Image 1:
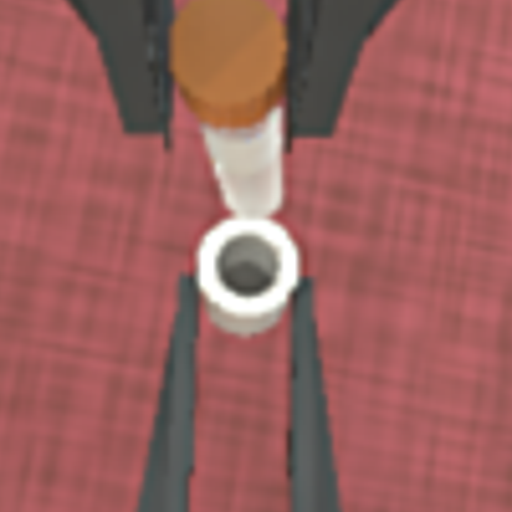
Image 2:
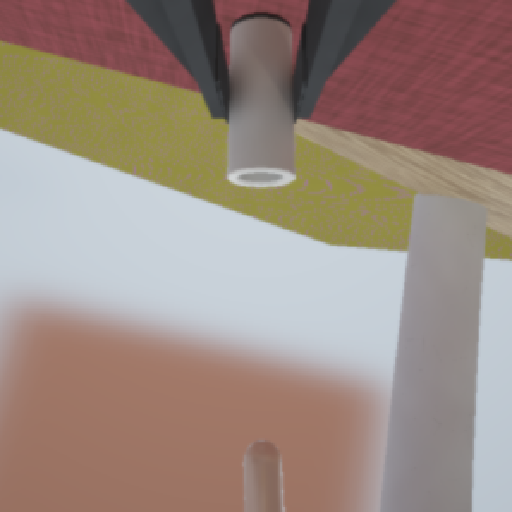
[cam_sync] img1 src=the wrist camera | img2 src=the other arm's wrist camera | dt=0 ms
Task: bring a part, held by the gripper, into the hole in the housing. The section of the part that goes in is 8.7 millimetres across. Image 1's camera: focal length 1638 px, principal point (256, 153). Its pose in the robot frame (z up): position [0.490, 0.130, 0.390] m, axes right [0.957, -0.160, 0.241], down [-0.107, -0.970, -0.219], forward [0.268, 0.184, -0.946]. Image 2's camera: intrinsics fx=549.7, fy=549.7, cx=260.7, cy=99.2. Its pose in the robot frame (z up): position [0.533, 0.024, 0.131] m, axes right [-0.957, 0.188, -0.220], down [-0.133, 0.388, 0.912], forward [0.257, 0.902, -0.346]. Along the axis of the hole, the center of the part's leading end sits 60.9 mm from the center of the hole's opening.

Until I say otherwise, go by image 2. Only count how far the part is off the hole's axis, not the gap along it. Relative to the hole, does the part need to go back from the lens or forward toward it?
Forward toward the lens, 3.0 mm.
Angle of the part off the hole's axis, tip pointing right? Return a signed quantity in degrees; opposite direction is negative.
-2
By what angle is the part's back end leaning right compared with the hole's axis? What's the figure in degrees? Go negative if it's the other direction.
2
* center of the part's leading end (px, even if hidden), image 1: (254, 194)
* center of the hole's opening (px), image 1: (247, 265)
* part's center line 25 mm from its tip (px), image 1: (249, 169)
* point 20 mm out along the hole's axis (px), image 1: (249, 251)
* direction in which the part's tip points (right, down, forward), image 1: [0.02, 0.16, 0.99]
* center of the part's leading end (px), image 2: (261, 440)
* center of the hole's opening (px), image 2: (261, 178)
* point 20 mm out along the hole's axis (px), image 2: (261, 255)
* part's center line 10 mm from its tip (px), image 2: (263, 492)
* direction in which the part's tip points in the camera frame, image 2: [-0.04, -0.91, 0.42]
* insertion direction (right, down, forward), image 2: [0.00, -0.92, 0.39]
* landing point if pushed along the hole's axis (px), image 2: (261, 181)
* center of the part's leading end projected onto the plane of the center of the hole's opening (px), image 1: (247, 249)
